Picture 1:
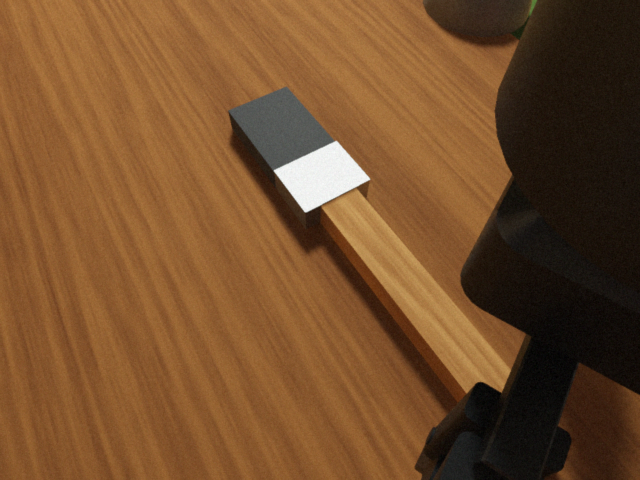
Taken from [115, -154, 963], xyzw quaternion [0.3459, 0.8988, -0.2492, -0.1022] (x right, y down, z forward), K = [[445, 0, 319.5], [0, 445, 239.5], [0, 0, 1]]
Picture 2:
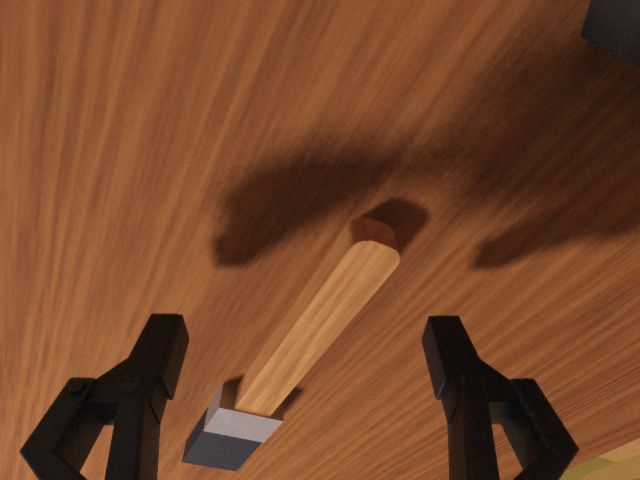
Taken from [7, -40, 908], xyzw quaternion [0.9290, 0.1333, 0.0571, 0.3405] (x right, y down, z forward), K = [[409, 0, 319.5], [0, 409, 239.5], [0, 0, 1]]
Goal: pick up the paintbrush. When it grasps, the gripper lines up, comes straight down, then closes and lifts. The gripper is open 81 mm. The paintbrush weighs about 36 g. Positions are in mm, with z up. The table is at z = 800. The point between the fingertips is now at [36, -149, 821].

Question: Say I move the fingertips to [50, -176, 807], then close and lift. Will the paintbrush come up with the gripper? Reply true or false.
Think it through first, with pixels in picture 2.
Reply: Open fingertips: [221, 344] and [417, 345]
Their height above the table: 7 mm
Way in: clear.
The fingers overlap it by 5 mm from their tips.
Width at the pads: 27 mm
Once gripped, the pads press on it head-on.
Weight: about 36 g
Center of mass: [261, 391], 42 mm horizontally from the middle of where it's gripped
The pads can hold that.
Answer: true
